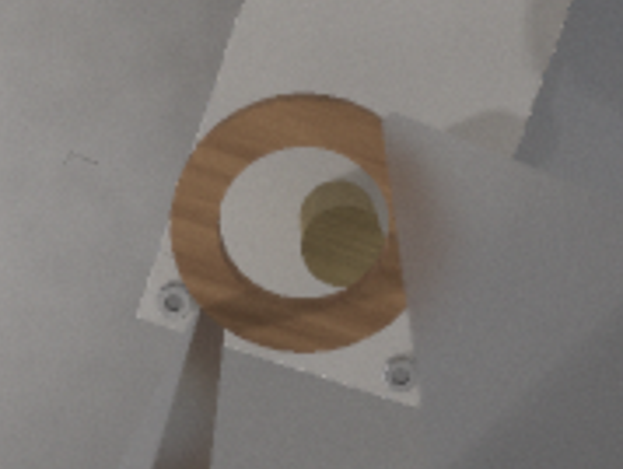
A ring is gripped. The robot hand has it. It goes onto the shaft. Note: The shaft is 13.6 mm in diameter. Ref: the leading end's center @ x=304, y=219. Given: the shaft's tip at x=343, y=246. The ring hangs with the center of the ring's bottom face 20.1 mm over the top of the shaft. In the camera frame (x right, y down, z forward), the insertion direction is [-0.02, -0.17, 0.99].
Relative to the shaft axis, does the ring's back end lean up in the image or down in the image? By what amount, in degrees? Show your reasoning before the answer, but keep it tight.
Leading end at x=304, y=219
10 mm back along its center line: x=303, y=245
If it were straight, that would be at x=305, y=238
The difference has a component of 6.6 px down in the image
At about 7.24 px/mm, that's 6.6 / 7.24 = 0.9 mm
Its back end leans asin(0.9 / 10) = 5° that way, so its leading end points up in the image
Answer: down, 5 degrees
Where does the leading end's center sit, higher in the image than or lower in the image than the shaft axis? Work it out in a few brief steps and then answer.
Leading end at x=304, y=219, shaft at x=343, y=246
Gap along the axis ≈ 20.1 mm
Pushed straight on, it lands at x=302, y=187
Its miss has a component of 59.0 px up in the image
Scale that way ≈ 6.08 px/mm
Offset = 59.0 / 6.08 = 9.7 mm
Answer: higher
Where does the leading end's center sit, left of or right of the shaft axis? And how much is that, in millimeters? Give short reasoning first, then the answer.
Leading end at x=304, y=219, shaft at x=343, y=246
Gap along the axis ≈ 20.1 mm
Pushed straight on, it lands at x=302, y=187
Its miss has a component of 41.2 px left
Scale that way ≈ 6.25 px/mm
Offset = 41.2 / 6.25 = 6.6 mm
Answer: left, 6.6 mm
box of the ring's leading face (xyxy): [173, 92, 434, 339]
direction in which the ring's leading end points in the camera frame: [0.00, -0.26, 0.97]
